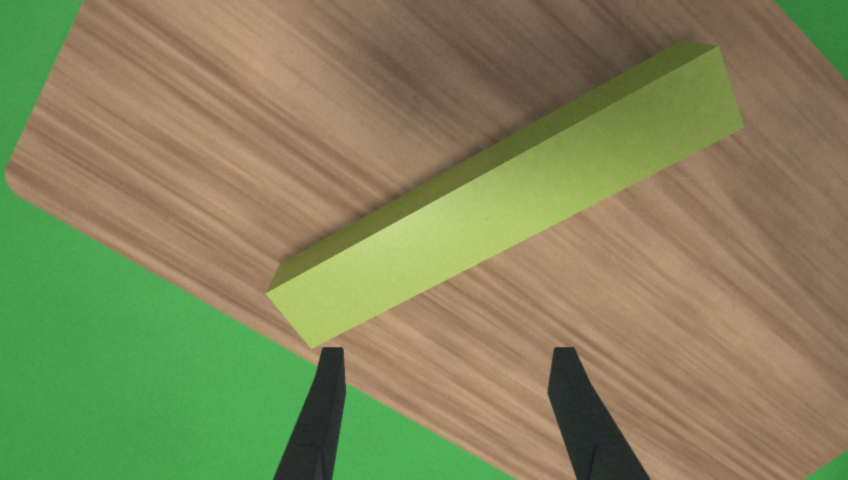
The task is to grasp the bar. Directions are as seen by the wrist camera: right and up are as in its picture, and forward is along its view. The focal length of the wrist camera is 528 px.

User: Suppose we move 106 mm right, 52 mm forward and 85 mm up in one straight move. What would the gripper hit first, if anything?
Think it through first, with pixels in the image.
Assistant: Path of the gripper's tip: (448, 370) to (742, 91)
Height above the table: 149 mm to 68 mm
Nothing is in the way.
Answer: Nothing
